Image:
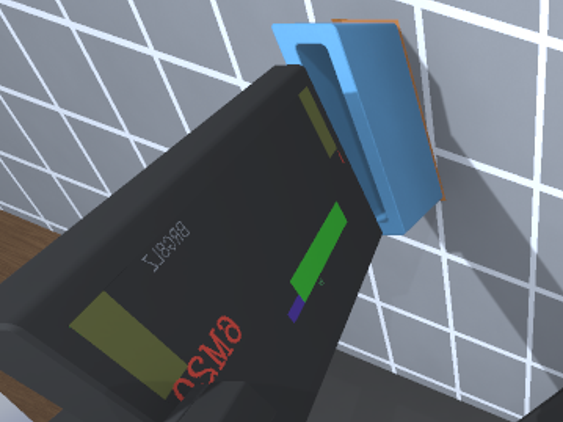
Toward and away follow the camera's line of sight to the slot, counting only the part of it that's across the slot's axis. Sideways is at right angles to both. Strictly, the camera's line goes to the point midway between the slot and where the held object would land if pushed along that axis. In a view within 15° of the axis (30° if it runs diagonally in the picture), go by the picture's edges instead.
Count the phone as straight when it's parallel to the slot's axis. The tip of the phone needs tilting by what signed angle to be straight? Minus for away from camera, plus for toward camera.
+4°
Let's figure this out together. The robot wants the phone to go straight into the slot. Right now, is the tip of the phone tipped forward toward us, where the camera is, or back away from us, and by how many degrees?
Back away from us, 4 degrees.
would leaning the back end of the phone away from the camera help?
yes
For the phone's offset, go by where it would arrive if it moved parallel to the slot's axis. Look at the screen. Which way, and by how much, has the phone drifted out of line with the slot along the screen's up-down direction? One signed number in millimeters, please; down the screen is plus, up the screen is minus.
+3.4 mm
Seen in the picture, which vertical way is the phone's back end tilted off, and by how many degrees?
Down, 12°
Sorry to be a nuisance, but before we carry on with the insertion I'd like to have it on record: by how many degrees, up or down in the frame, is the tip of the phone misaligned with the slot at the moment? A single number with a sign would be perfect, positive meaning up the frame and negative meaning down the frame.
+12°
